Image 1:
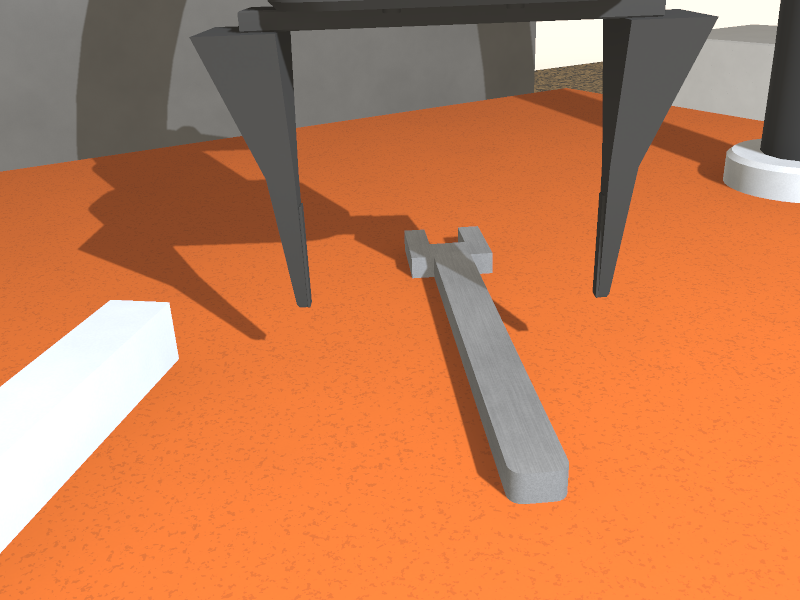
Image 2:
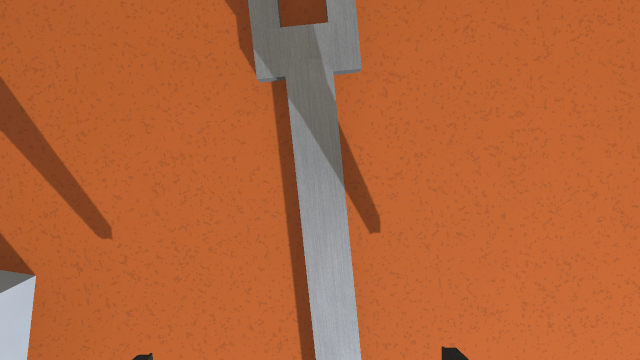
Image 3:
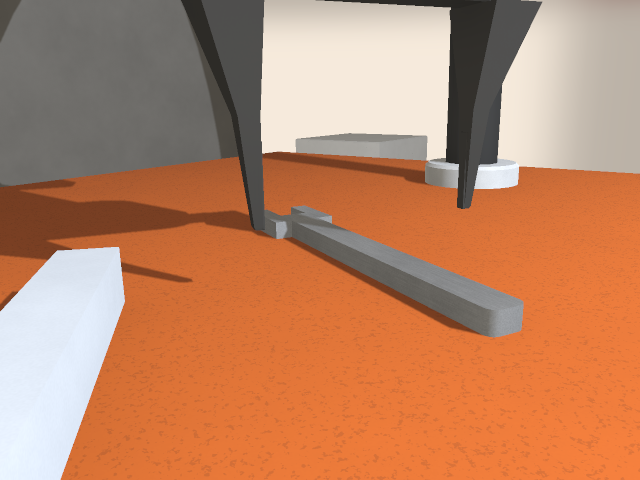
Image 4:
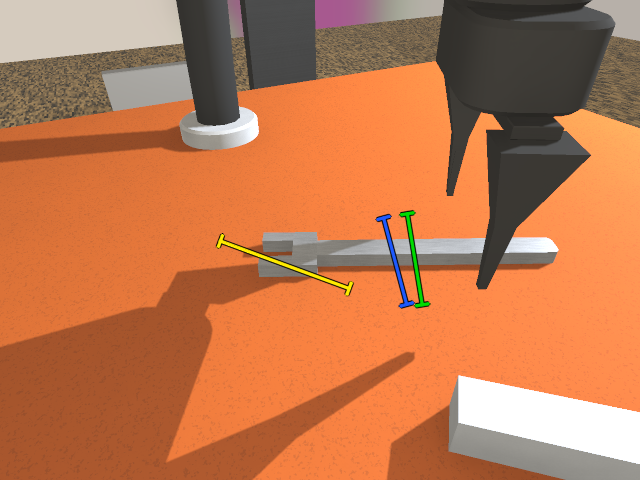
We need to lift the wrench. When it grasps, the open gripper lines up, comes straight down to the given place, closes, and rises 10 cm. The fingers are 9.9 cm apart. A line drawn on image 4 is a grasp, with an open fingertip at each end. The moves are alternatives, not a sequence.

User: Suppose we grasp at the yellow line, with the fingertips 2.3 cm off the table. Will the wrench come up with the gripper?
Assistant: No

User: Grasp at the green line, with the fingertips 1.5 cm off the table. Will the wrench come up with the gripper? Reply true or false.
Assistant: false
